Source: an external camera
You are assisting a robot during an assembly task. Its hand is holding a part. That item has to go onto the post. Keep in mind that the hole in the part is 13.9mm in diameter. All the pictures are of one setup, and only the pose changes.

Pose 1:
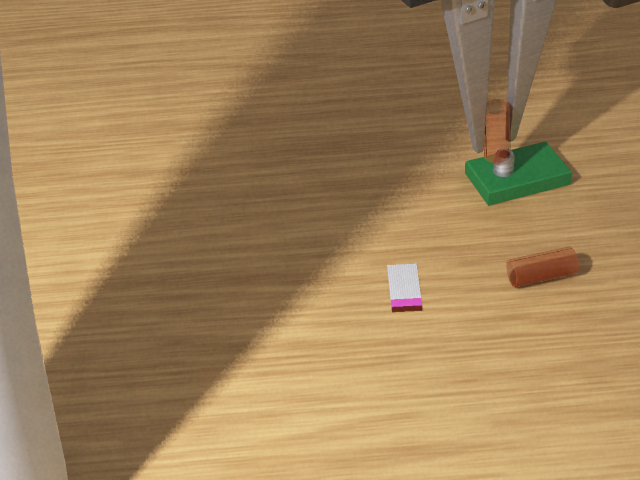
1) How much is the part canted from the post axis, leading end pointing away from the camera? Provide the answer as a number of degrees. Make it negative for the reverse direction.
3.8

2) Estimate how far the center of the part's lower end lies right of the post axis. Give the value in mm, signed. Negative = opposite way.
-4.5

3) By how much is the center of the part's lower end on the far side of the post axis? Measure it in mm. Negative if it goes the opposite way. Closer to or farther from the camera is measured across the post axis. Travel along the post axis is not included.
-3.4
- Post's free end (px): [504, 153]
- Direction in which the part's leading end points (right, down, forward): [0.15, 0.70, 0.70]
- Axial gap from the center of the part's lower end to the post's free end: 1.0 mm

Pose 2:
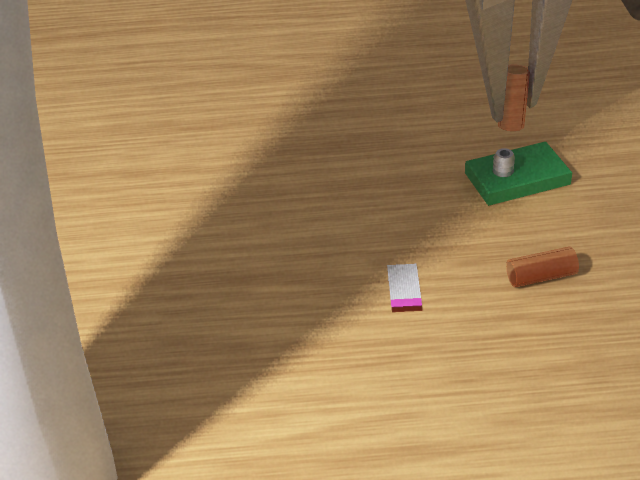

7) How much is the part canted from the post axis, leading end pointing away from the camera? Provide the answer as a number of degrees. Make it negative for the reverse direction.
-10.4

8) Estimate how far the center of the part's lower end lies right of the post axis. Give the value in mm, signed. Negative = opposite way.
2.5

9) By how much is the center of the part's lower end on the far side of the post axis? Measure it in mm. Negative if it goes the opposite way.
11.9
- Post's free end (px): [504, 153]
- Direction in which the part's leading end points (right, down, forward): [0.01, 0.85, 0.53]
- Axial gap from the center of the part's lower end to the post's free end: 13.0 mm

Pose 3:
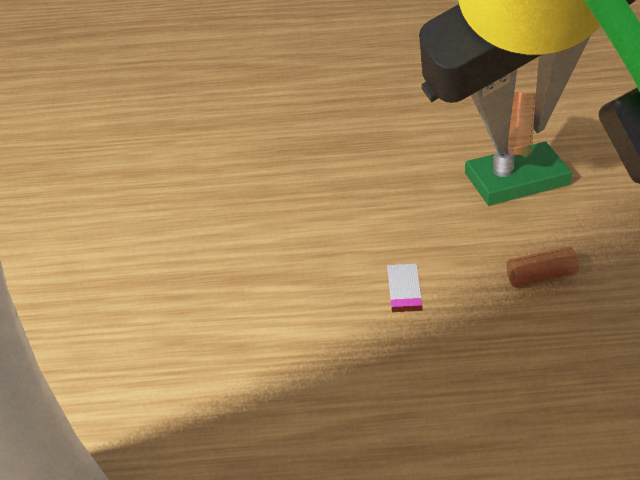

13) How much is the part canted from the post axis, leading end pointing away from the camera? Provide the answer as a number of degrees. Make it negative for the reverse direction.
-33.1

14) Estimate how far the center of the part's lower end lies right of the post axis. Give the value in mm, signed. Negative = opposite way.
8.1

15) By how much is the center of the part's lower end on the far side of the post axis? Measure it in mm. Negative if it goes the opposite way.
-10.4
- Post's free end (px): [504, 153]
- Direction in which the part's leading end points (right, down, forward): [-0.06, 0.98, 0.16]
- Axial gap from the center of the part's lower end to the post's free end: 7.8 mm

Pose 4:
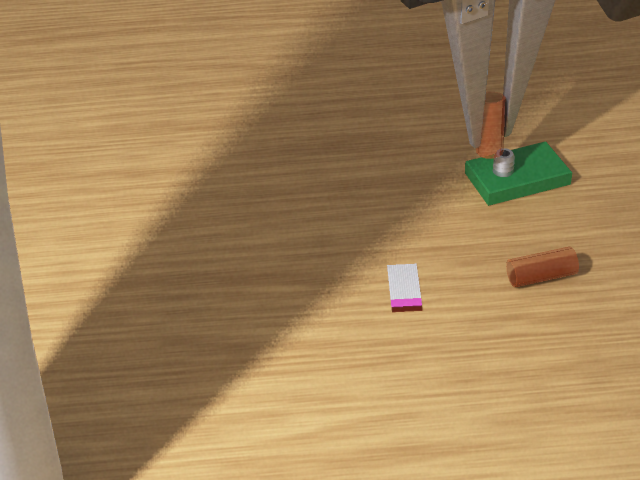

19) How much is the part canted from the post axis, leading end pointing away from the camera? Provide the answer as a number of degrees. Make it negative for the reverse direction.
-7.6

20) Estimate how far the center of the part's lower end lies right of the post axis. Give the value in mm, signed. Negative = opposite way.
-9.3

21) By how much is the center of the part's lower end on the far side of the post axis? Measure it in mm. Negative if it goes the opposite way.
-7.6
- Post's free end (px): [504, 153]
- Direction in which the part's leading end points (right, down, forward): [0.07, 0.83, 0.56]
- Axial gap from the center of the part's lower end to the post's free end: 5.7 mm
